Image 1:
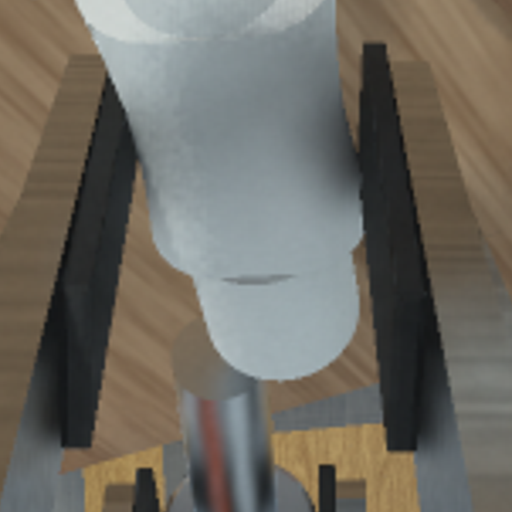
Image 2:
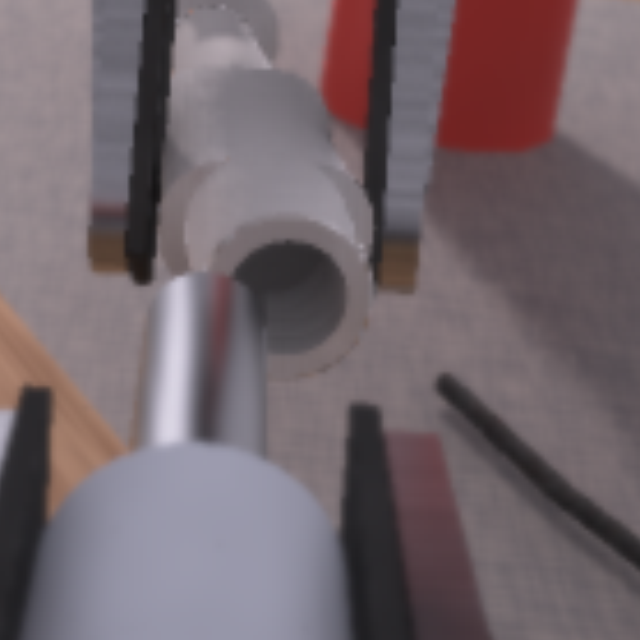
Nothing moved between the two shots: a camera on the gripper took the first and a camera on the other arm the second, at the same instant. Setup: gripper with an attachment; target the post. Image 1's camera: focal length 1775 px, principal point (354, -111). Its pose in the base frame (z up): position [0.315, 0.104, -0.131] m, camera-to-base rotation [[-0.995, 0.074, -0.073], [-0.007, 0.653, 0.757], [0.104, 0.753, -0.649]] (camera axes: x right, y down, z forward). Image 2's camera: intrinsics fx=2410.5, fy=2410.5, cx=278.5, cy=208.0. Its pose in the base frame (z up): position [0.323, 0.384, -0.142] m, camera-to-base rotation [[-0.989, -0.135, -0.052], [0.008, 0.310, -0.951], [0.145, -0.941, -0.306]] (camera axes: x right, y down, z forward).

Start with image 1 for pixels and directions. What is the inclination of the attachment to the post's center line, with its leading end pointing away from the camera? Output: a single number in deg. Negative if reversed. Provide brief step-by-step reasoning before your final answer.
If it were straight, the attachment would be seen about 28° from end-on
It's seen about 29° from end-on
Its rear end leans 29 - 28 = 1° farther from the camera, so its leading end points closer to the camera
=> -1
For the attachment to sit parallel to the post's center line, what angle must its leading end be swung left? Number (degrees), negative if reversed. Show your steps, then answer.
Leading end at (283, 311)
30 mm back along its center line: (232, 91)
If it were straight, that would be at (272, 90)
The difference has a component of 40.0 px left
At about 15.16 px/mm, that's 40.0 / 15.16 = 2.6 mm
Its rear end leans asin(2.6 / 30) = 5° that way, so its leading end points right
=> 5
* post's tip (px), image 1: (219, 355)
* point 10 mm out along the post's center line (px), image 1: (212, 295)
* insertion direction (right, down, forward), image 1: [-0.01, 0.66, 0.75]
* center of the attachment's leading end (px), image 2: (286, 298)
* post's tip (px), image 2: (205, 329)
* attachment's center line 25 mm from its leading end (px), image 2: (254, 190)
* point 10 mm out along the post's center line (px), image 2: (208, 278)
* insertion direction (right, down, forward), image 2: [0.01, 0.30, -0.95]
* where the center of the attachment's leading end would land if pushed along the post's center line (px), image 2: (288, 335)
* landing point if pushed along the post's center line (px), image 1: (285, 353)
